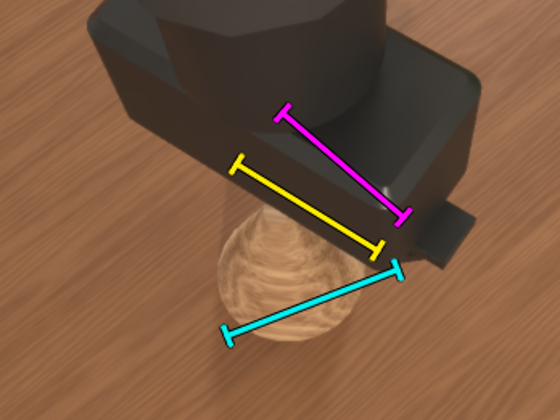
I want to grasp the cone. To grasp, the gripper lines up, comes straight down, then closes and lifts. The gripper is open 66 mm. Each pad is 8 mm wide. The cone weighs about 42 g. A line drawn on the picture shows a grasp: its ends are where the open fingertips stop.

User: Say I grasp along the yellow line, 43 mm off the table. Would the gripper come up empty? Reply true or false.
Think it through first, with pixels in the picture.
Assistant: Open fingertips: (236, 164) and (377, 250)
Way in: clear.
The fingers overlap it by 7 mm from their tips.
They meet a corner or a slope.
That's too steep for friction to hold.
Answer: true
